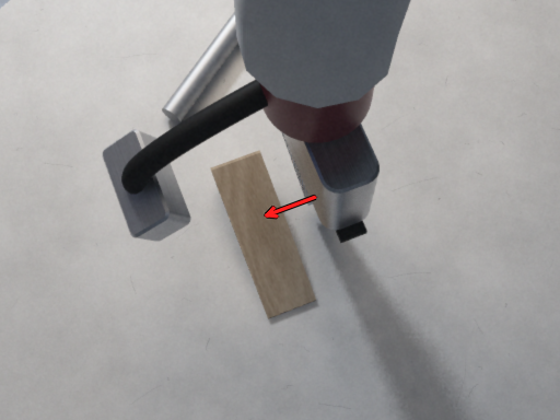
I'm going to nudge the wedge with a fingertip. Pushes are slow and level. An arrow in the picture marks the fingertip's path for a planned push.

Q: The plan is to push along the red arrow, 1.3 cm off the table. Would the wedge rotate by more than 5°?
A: No.

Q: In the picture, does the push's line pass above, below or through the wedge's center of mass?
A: Through it

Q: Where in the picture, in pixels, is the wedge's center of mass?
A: [257, 218]

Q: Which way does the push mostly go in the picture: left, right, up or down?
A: left

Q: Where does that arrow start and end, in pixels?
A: From [314, 197] to [266, 215]
